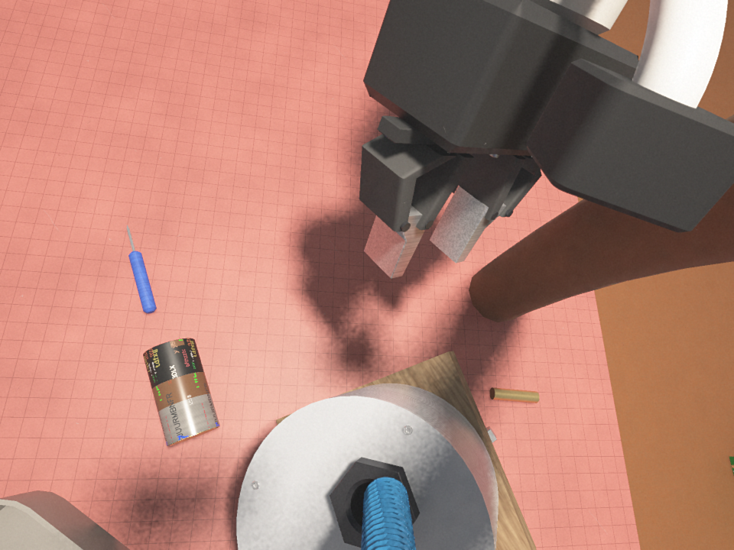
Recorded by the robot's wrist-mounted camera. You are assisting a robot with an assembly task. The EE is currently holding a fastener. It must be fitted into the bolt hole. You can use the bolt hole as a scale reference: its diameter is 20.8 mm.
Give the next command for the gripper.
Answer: Swing the fastener's tail end 16° left and 9° toward the top of the picture, pivoting on its tip. Move the fastener 0.008 m left and 0.006 m toward the bottom of the picture. Then slide it straight in.
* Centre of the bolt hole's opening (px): (371, 507)
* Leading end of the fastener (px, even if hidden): (385, 498)
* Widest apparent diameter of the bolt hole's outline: 50 px
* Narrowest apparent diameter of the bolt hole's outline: 43 px
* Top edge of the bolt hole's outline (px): (371, 483)
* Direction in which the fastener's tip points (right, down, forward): [0.02, 0.00, 1.00]
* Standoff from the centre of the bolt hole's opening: 0.003 m
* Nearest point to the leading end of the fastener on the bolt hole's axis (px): (369, 510)
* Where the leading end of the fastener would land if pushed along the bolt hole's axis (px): (387, 496)
